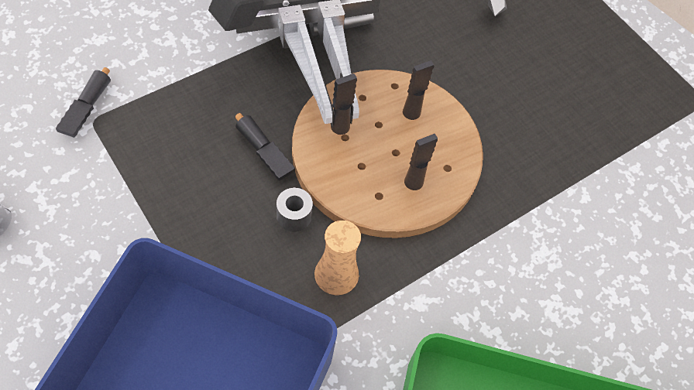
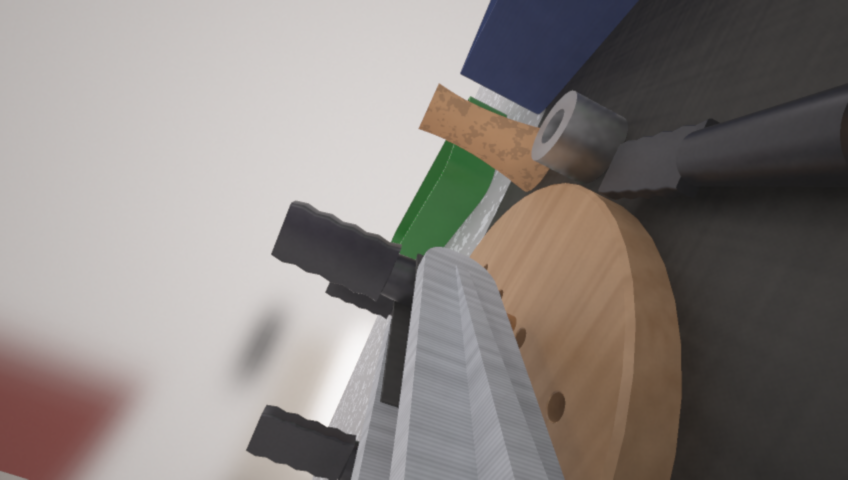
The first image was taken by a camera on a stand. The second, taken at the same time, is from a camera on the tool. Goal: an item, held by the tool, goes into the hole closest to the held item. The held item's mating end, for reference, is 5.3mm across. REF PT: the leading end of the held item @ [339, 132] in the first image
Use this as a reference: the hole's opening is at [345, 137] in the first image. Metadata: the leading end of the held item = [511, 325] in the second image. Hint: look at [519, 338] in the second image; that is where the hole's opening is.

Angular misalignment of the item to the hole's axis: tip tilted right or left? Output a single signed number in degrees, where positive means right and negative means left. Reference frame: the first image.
0

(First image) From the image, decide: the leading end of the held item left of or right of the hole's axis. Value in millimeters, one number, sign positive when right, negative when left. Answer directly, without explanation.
-4.4

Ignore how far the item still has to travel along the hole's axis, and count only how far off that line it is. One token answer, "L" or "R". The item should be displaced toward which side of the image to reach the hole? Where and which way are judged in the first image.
R

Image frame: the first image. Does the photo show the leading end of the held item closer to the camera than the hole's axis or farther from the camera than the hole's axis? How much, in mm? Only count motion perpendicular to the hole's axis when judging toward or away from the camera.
farther, 0.5 mm
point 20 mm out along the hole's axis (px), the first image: [347, 122]
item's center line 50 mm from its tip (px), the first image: [344, 91]
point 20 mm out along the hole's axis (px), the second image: [454, 310]
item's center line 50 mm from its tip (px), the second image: [334, 249]
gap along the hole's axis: 5.3 mm
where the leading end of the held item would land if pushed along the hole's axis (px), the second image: [528, 333]
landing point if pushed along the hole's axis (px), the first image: [339, 136]
